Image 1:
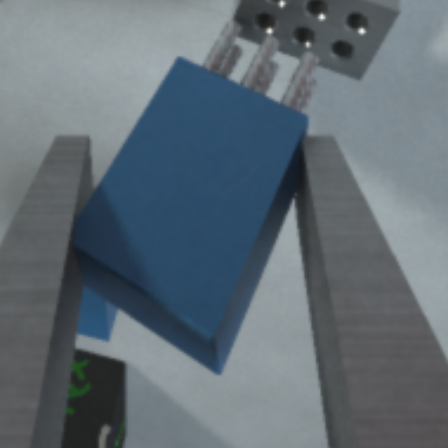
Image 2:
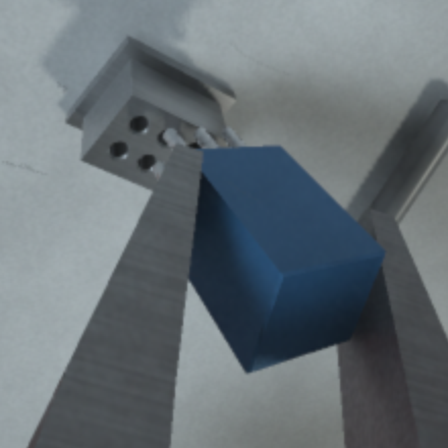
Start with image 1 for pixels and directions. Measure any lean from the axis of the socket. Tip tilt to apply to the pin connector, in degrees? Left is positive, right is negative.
+17°

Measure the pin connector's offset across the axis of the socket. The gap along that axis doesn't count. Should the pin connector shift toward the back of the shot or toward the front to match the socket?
Toward the front

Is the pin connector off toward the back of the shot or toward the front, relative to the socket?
Toward the back

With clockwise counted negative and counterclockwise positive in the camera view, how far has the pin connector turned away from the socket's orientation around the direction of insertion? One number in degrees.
+16°

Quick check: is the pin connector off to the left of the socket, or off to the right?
It's off to the left.

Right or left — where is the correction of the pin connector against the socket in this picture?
Right

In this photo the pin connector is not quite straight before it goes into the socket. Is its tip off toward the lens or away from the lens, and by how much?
Toward the lens, 11°

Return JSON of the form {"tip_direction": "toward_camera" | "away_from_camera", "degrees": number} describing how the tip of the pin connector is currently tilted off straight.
{"tip_direction": "toward_camera", "degrees": 11}

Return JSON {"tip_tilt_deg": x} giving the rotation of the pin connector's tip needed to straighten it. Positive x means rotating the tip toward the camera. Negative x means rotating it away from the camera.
{"tip_tilt_deg": -11}
